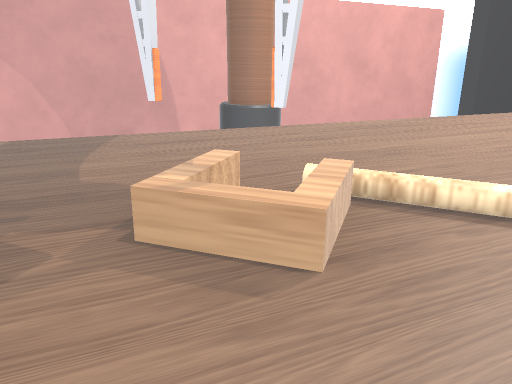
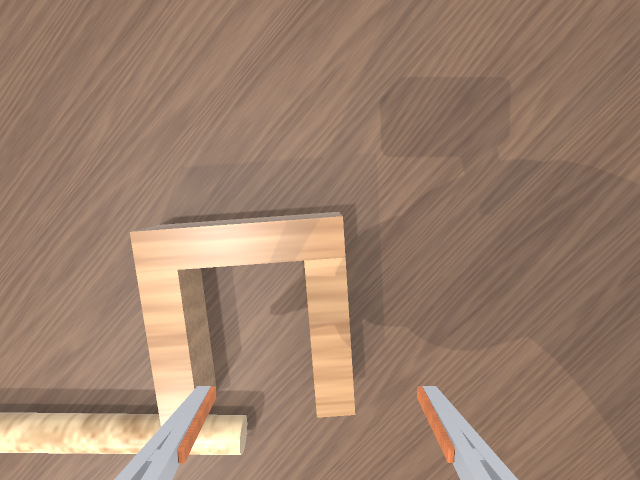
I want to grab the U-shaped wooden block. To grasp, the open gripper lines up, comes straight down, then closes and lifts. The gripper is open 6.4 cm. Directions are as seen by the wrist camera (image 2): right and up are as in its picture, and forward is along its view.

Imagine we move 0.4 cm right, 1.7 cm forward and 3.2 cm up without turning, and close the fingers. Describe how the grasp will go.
The fingers miss it, and close on air.
